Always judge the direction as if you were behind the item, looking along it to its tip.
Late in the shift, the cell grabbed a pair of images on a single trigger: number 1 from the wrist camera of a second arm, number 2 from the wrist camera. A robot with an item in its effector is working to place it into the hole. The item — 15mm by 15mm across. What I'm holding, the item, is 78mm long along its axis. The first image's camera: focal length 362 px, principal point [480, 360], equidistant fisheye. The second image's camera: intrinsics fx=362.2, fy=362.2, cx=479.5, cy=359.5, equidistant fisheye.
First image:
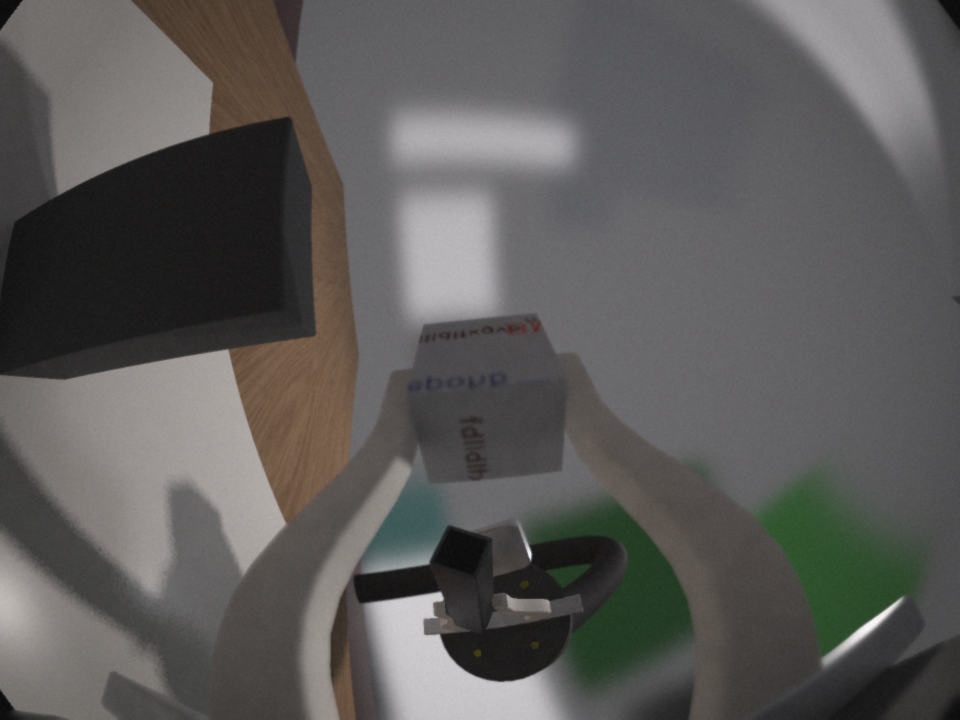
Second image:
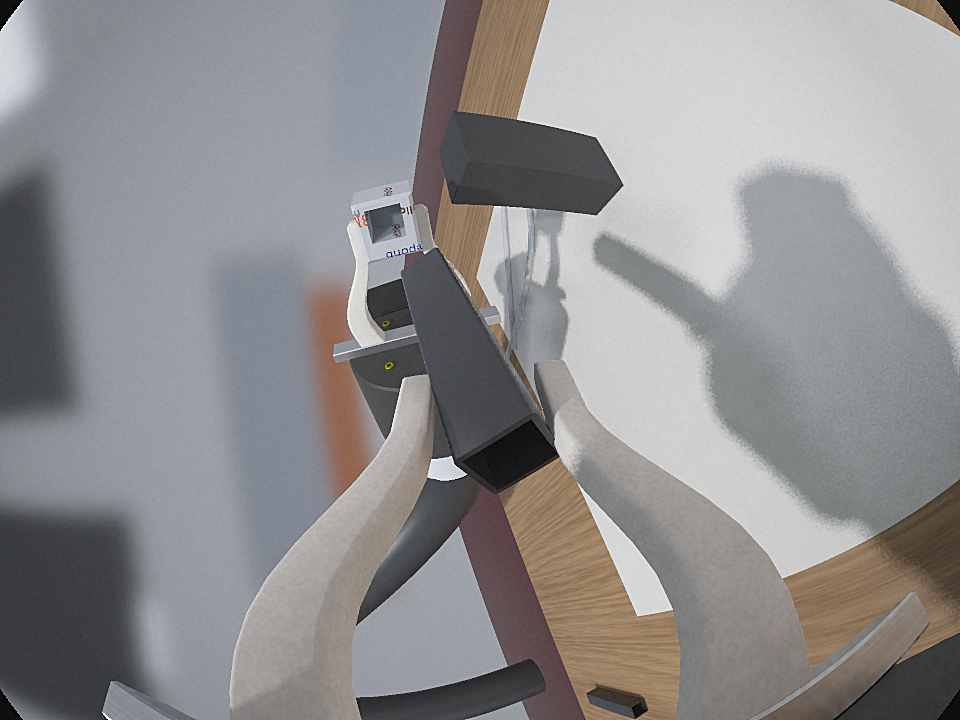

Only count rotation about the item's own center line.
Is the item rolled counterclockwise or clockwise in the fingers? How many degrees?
counterclockwise, 24°
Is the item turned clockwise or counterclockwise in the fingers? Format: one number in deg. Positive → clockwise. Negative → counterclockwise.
-24
